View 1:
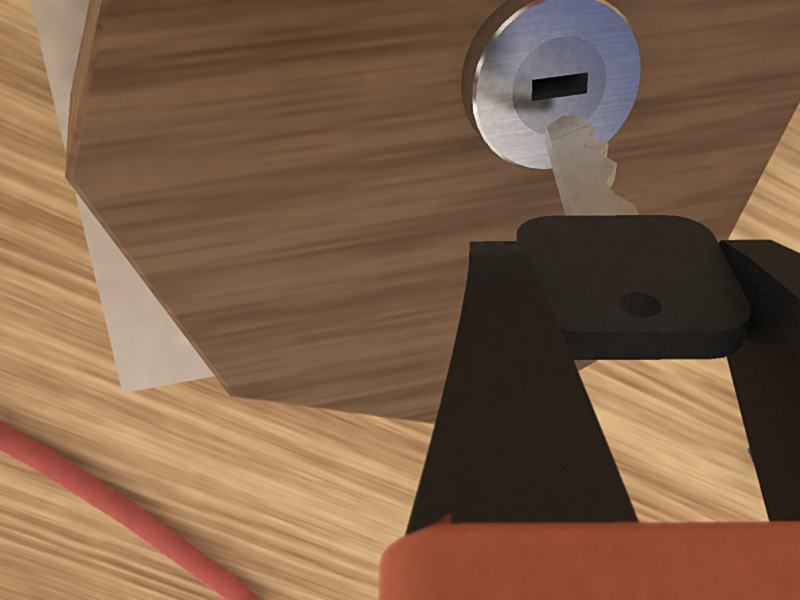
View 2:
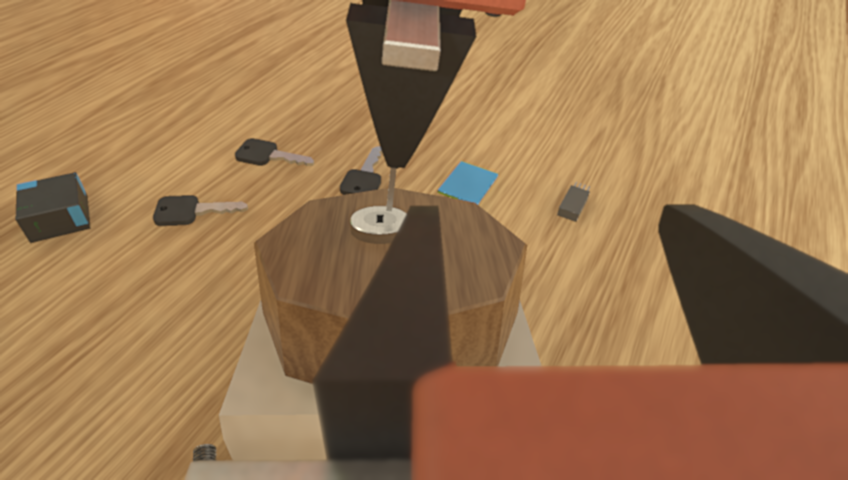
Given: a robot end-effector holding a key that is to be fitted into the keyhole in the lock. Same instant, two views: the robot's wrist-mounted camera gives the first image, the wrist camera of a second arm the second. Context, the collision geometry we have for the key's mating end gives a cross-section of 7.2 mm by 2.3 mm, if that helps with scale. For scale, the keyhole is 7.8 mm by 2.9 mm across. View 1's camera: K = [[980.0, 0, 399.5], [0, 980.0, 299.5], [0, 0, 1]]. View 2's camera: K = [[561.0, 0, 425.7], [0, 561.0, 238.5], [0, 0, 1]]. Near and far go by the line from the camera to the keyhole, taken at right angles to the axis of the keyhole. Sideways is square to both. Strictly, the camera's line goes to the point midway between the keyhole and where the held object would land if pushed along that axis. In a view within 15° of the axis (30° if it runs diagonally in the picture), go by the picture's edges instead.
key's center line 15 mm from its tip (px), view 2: (392, 179)
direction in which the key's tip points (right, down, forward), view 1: [-0.01, -0.58, 0.81]
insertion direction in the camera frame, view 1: [-0.26, -0.49, 0.83]
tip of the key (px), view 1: (570, 123)
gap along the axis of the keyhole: 4.3 mm
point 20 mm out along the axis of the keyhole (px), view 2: (379, 172)
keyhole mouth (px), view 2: (380, 218)
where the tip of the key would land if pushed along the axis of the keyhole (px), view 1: (557, 113)
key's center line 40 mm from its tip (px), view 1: (632, 304)
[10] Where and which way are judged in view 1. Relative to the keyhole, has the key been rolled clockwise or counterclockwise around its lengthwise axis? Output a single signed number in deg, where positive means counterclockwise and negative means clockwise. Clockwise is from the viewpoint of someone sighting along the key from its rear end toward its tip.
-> -2
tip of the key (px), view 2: (389, 209)
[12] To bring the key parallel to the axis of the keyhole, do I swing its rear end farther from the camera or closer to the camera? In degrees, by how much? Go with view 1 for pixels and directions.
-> farther, 8 degrees
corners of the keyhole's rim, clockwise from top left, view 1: (531, 79), (588, 72), (586, 93), (531, 101)
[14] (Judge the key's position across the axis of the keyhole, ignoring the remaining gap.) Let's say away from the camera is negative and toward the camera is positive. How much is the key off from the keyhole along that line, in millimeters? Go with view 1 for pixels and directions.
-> -2.3 mm
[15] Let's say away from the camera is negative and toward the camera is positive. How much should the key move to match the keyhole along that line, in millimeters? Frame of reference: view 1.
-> +2.3 mm
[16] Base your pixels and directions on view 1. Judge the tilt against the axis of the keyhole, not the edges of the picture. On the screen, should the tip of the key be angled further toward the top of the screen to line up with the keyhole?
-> No
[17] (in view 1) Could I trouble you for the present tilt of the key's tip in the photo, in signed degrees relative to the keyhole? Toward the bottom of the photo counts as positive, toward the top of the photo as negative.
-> -13°
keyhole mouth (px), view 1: (559, 86)
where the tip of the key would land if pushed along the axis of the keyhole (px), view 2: (389, 219)
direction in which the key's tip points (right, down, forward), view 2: [-0.12, 0.72, 0.69]
